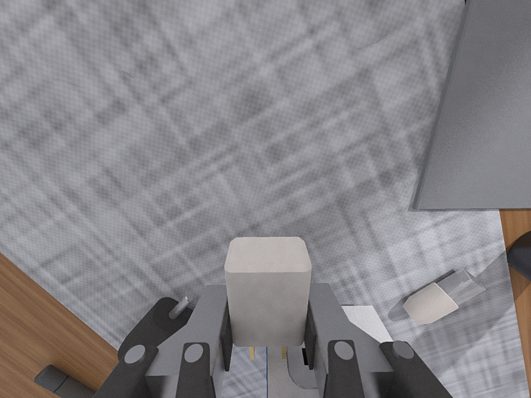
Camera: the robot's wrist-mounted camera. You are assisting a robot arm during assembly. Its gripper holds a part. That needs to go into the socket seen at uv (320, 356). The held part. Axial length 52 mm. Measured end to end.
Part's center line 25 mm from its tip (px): [267, 309]

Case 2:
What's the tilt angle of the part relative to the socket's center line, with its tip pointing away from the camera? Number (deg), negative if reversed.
+3.1

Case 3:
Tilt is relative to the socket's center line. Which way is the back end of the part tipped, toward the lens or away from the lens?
Toward the lens

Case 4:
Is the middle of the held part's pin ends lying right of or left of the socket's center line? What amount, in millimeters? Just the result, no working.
21.6 mm left
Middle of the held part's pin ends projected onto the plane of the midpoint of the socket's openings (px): [268, 355]
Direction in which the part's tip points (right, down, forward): [0.01, 0.91, 0.41]
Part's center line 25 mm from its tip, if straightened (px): [267, 306]
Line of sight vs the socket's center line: 33.7°

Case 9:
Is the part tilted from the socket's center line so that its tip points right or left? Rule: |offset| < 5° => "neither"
neither
